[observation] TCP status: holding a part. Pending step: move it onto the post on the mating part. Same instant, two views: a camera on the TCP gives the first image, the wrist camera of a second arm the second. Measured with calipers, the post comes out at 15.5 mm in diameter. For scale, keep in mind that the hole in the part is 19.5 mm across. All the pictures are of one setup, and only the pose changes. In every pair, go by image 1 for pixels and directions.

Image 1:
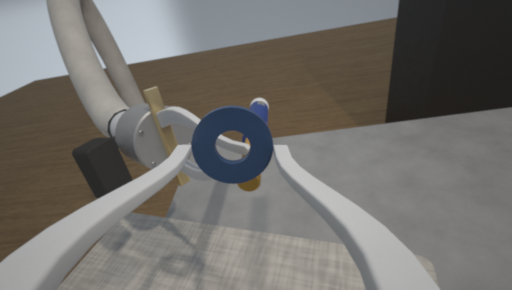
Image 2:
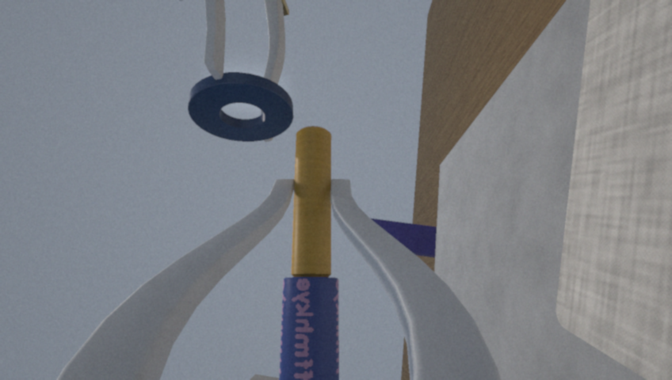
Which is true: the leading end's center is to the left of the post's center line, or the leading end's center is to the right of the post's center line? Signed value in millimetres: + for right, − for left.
-13.7
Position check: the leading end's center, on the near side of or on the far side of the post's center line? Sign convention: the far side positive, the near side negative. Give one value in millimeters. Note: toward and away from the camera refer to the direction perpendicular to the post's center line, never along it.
-28.2
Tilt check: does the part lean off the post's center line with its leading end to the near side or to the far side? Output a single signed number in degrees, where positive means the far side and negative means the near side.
6
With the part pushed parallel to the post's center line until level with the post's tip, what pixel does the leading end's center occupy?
(234, 139)

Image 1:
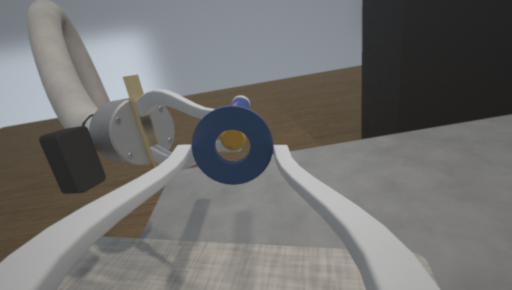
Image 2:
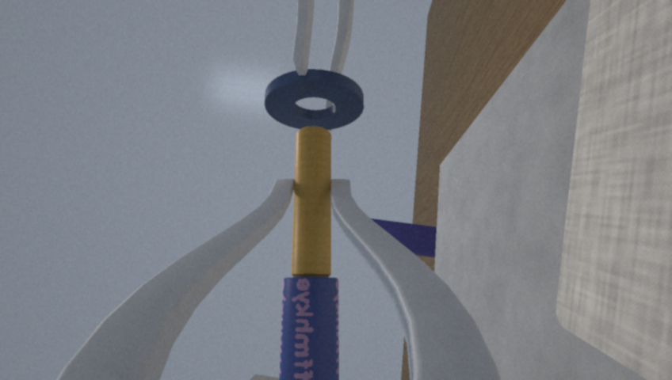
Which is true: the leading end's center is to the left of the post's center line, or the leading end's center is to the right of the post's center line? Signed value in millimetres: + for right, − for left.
0.7
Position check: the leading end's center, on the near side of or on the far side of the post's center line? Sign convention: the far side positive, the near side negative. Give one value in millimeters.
-0.2
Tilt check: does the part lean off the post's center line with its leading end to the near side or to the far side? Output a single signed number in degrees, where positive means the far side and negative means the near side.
0
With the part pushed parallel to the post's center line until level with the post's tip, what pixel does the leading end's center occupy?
(234, 139)
